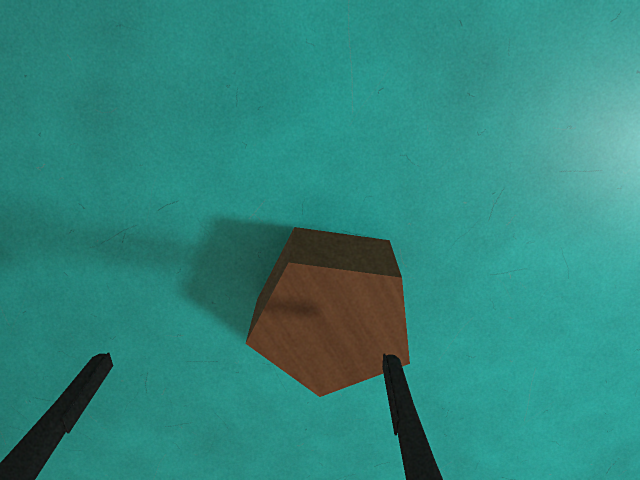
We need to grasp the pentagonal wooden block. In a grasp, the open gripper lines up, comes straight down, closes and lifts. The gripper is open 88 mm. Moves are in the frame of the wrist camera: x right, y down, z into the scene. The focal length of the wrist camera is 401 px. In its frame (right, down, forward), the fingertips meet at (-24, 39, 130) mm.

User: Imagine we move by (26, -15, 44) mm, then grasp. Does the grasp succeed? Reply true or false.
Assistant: true

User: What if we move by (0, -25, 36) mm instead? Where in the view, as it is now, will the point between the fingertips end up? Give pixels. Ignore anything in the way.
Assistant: (262, 274)

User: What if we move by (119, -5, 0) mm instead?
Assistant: (614, 343)

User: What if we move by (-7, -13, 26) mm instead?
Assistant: (240, 305)
